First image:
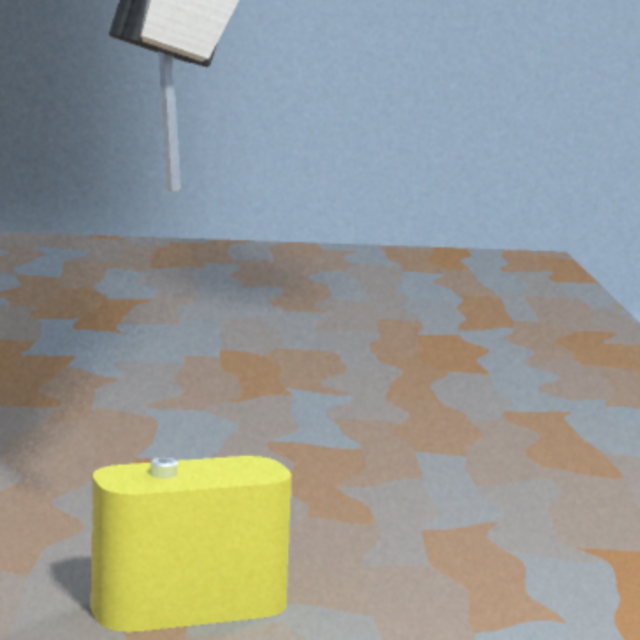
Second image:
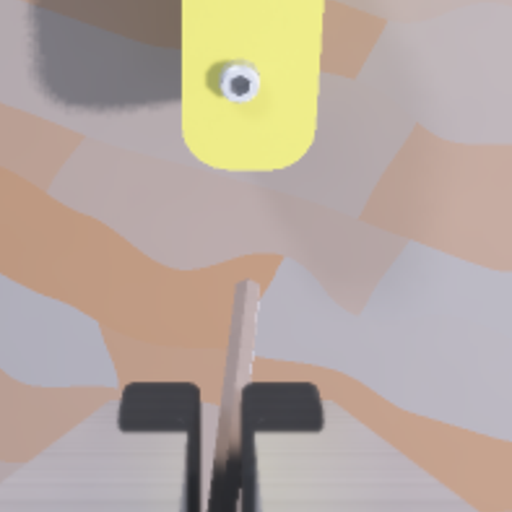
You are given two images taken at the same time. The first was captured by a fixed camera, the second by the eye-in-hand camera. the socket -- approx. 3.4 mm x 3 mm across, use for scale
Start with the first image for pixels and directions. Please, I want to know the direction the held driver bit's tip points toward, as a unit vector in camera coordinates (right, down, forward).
[0.04, 0.99, 0.15]

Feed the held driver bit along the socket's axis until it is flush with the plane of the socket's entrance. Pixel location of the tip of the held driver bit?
[167, 460]

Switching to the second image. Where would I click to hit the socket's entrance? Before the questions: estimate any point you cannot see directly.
[239, 85]

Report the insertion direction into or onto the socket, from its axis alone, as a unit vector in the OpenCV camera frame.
[0.00, -0.57, 0.82]

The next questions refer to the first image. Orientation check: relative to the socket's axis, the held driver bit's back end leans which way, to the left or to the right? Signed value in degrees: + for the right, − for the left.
-5

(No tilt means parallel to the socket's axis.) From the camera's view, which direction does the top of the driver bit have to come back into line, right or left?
Right

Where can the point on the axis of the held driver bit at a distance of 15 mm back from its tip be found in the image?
[169, 117]

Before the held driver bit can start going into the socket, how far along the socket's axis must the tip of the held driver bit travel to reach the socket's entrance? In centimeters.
5.80 cm

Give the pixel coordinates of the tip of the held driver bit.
[173, 190]

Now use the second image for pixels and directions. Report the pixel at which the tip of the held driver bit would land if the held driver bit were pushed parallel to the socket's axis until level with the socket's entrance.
[241, 81]

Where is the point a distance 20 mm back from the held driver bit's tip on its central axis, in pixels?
[234, 401]

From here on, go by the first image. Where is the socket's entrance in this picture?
[164, 460]

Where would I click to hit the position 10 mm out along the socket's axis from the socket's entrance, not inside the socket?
[165, 415]

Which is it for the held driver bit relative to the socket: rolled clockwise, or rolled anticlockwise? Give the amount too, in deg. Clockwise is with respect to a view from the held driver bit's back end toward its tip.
Unclear from this view: probably between 22° clockwise and 7° anticlockwise. I'd look again from closer, or from another side.

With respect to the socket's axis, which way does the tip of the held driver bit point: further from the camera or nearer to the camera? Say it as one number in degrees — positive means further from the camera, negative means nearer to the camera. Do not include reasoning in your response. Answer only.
-3

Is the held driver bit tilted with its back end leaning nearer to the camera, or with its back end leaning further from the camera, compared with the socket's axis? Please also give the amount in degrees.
3° further

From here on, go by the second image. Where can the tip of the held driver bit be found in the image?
[247, 288]

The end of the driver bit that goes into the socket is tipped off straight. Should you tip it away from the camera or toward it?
away

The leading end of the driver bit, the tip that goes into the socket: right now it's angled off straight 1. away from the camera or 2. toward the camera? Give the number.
2
